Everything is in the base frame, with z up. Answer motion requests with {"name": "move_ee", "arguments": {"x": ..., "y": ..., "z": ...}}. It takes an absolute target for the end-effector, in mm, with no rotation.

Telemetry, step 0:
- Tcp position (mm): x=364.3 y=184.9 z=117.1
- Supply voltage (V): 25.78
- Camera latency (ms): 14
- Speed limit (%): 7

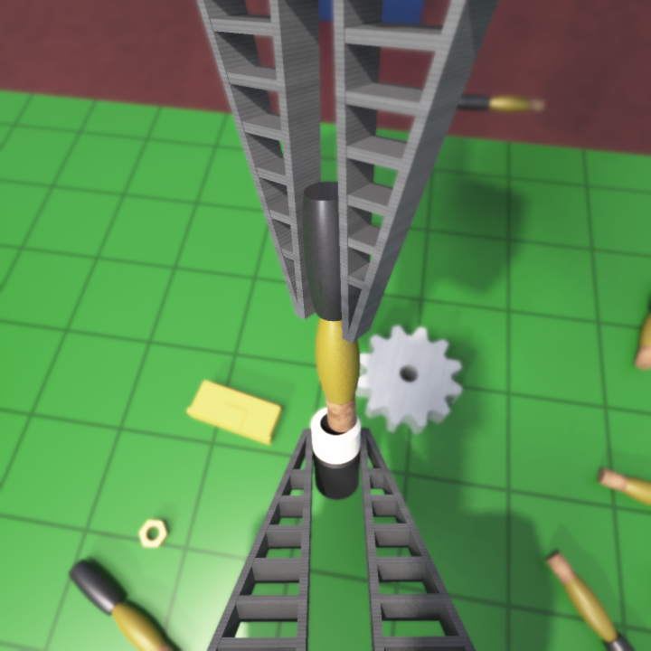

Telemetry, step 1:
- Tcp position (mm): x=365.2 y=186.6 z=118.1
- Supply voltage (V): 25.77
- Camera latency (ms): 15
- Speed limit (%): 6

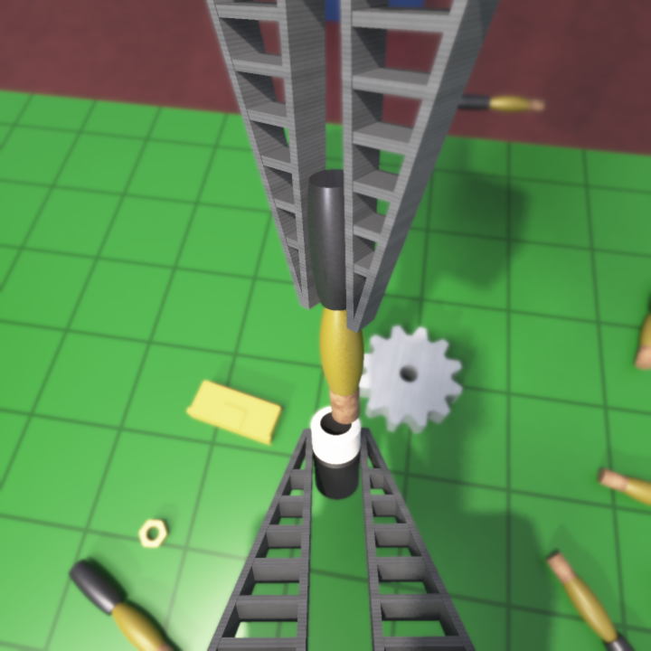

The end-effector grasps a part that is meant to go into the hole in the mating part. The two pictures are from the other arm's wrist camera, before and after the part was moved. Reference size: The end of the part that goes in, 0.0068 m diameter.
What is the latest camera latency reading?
15 ms
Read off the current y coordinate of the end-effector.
186.6 mm
